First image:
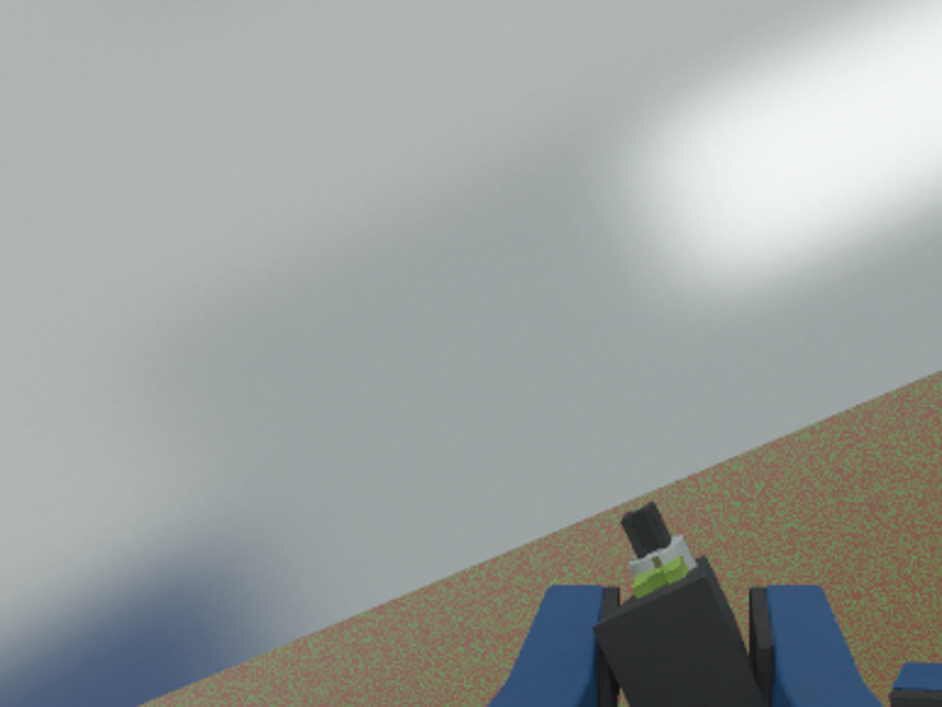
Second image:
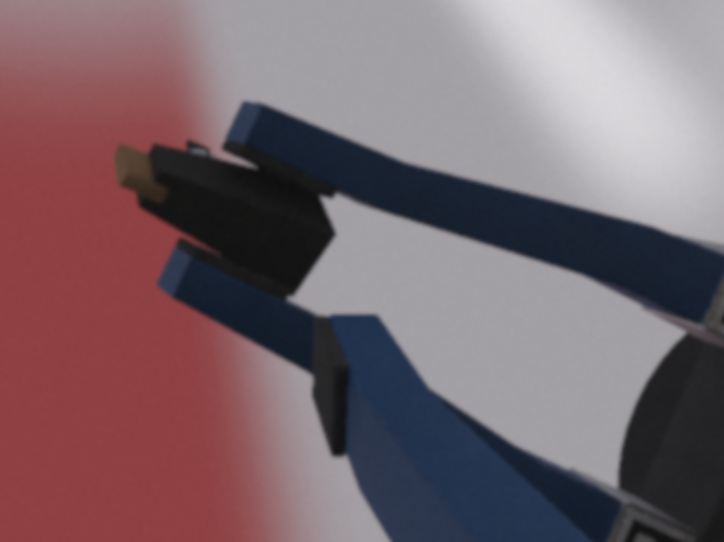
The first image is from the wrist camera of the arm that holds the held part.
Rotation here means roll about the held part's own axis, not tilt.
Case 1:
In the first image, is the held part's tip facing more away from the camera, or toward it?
Away

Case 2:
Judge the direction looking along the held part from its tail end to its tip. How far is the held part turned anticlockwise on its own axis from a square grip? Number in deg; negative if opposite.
25

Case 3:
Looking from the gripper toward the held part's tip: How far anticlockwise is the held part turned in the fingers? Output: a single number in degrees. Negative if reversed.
25
